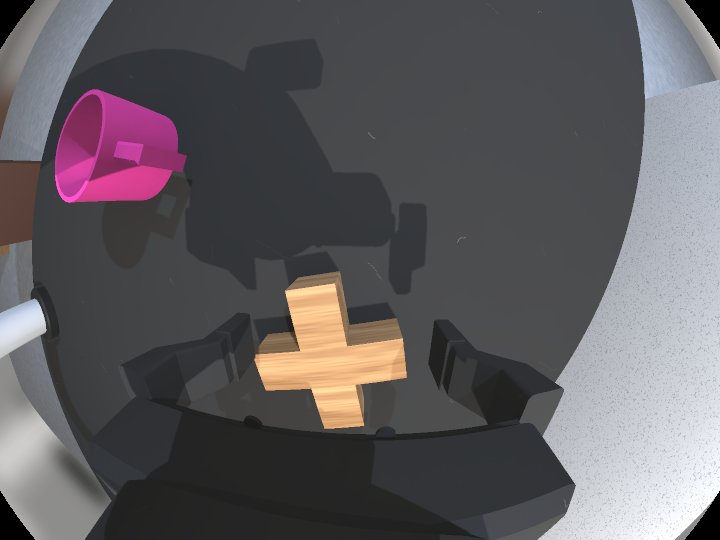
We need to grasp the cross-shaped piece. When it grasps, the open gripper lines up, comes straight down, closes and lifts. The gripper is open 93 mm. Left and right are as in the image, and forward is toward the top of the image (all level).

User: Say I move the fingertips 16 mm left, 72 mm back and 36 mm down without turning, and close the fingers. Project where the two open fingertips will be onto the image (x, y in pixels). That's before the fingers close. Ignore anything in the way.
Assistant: (266, 396) and (388, 404)

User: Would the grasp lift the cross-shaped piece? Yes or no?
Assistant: Yes
